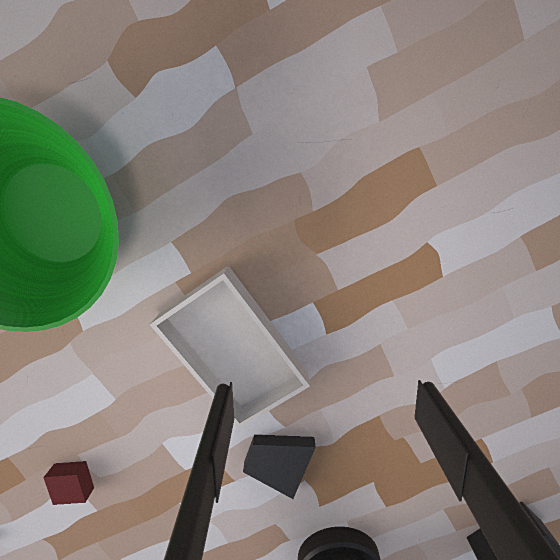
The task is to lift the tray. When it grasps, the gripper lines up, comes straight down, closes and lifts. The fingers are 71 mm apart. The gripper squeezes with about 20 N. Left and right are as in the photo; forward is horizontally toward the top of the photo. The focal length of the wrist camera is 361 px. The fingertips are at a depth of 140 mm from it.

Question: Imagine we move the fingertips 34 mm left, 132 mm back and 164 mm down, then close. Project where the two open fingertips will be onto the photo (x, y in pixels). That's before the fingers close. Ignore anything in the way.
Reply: (225, 416) and (301, 416)

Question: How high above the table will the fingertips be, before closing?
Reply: 11 mm

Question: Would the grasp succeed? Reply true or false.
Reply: false

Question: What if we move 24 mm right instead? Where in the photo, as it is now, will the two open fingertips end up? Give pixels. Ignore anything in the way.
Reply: (295, 401) and (479, 399)

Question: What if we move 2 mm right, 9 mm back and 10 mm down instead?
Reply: (242, 404) and (410, 402)

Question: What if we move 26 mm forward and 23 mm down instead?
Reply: (238, 316) and (403, 314)

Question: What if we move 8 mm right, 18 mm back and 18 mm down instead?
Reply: (256, 412) and (414, 410)
